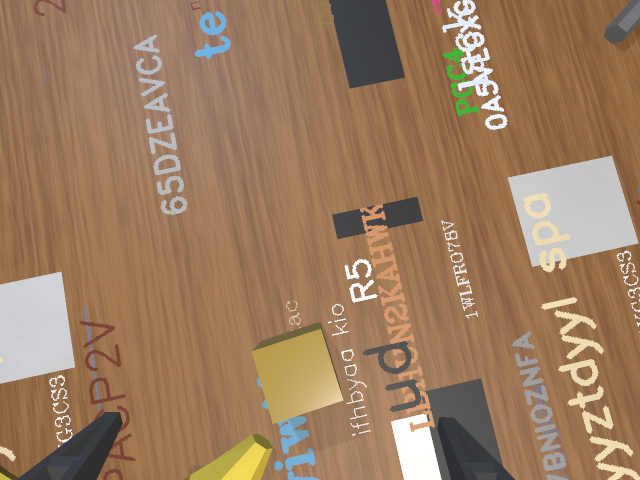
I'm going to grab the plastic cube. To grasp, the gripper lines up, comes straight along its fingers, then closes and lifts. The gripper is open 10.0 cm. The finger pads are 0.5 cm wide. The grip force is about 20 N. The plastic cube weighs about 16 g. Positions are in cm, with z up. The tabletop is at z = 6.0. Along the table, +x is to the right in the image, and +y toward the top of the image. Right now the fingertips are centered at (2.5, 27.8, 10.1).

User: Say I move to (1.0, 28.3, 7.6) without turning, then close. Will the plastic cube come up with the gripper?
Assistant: Yes

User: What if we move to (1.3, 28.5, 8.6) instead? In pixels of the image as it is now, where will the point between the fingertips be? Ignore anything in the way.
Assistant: (252, 386)

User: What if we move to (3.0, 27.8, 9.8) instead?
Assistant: (295, 417)
